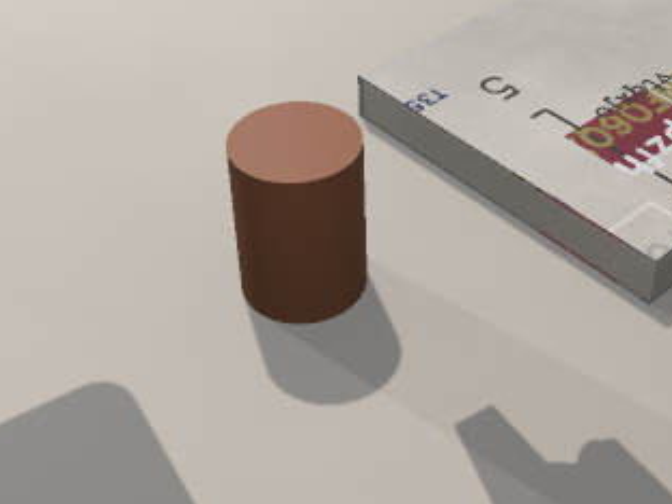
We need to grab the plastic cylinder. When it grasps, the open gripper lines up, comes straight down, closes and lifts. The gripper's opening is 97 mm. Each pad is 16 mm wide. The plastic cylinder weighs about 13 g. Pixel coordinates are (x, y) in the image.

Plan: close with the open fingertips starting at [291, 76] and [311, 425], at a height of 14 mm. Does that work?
Yes
